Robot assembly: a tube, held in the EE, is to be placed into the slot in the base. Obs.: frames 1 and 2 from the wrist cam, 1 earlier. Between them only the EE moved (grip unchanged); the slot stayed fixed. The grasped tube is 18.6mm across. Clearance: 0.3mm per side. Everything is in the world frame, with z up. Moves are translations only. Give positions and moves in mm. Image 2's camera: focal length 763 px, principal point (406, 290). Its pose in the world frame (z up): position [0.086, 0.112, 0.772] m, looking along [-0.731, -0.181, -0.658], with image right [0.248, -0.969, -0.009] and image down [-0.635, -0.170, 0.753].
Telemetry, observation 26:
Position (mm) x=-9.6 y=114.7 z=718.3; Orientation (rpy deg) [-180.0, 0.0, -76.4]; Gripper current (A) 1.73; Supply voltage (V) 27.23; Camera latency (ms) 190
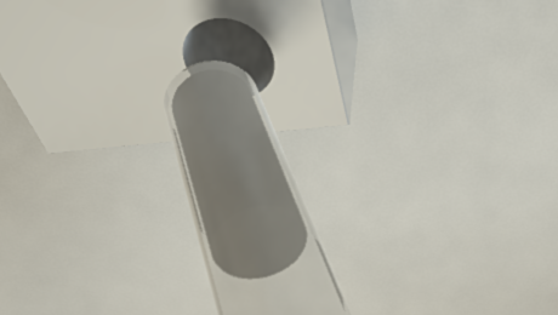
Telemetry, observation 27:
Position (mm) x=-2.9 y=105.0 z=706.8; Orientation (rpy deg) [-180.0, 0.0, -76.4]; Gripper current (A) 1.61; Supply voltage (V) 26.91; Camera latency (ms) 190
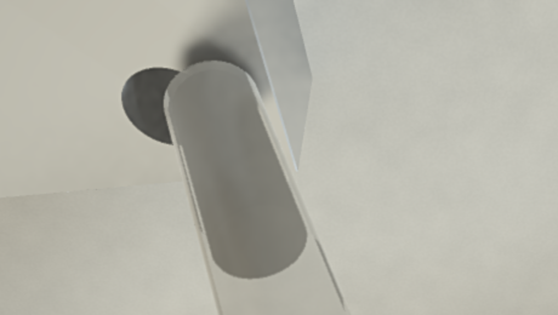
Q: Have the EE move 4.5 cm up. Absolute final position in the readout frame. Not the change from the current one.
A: x=-2.9 y=105.0 z=751.8
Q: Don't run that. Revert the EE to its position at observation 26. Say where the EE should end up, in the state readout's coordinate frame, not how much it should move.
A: x=-9.6 y=114.7 z=718.3
